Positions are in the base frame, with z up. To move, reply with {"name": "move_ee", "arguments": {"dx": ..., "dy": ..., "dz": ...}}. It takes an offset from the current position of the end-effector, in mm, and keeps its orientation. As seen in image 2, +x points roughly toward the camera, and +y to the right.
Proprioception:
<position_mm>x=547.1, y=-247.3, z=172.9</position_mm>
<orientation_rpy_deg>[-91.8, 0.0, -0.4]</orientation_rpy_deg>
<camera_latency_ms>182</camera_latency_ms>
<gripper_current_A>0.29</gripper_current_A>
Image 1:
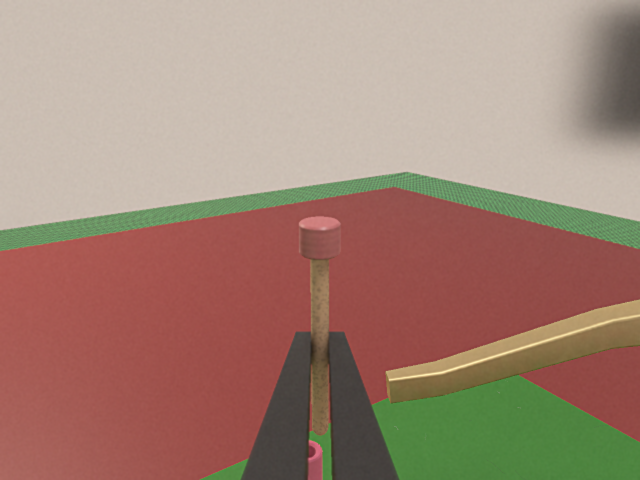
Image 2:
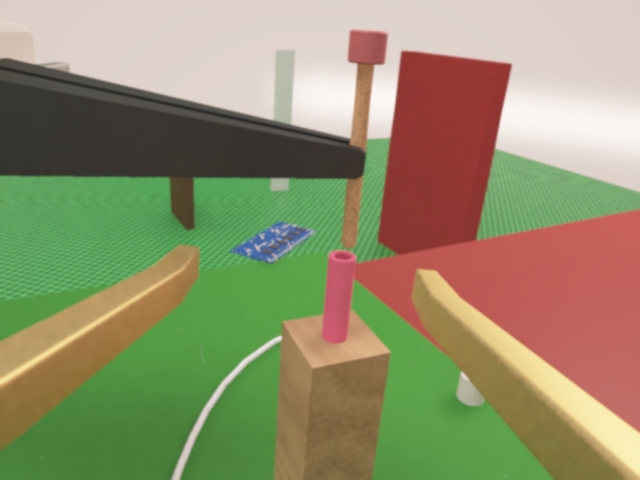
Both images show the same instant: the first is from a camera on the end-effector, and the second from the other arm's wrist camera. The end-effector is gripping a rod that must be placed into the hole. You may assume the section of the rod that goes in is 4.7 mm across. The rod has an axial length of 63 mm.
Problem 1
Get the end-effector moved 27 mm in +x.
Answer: {"name": "move_ee", "arguments": {"dx": 27.0, "dy": 0.0, "dz": 0.0}}
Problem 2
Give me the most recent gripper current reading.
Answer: 0.29 A
